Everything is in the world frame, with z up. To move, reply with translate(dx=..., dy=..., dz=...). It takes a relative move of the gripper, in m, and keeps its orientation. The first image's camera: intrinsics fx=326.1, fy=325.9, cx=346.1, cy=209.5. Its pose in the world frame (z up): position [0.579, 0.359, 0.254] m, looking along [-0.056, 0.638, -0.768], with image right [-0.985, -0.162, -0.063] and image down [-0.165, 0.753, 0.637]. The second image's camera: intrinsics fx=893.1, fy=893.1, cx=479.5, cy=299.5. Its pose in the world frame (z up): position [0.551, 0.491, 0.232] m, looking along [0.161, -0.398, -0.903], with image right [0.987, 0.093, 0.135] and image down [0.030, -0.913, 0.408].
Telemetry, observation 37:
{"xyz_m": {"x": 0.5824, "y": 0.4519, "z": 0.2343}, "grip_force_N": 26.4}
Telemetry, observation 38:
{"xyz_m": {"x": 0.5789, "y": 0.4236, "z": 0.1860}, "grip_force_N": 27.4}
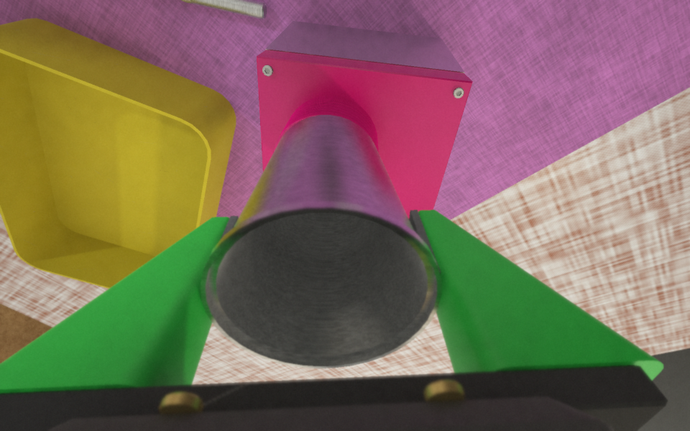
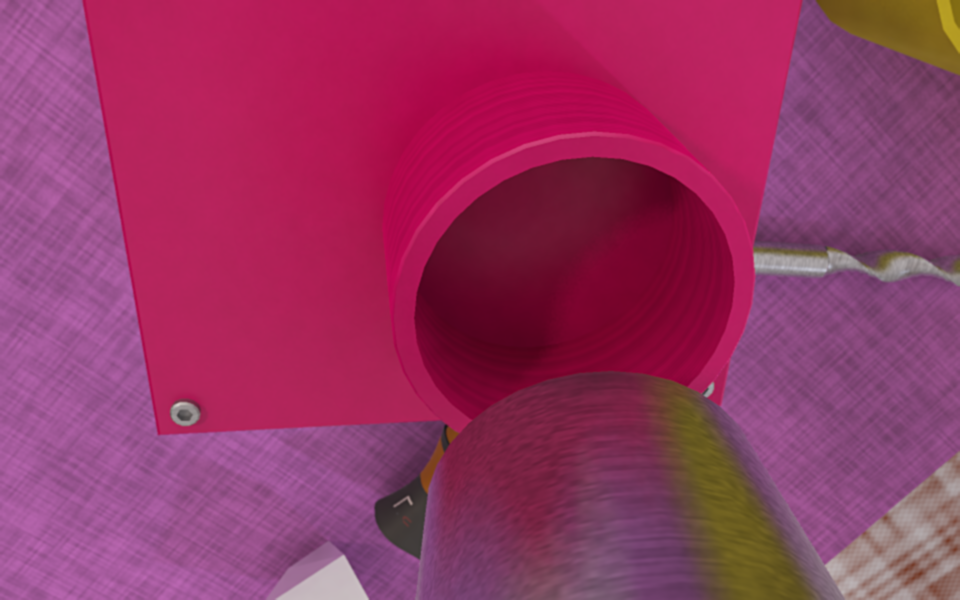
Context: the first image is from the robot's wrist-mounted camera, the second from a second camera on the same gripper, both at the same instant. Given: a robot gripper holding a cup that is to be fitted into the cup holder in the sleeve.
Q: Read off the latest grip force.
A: 27.4 N

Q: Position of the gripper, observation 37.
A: {"x": 0.5824, "y": 0.4519, "z": 0.2343}
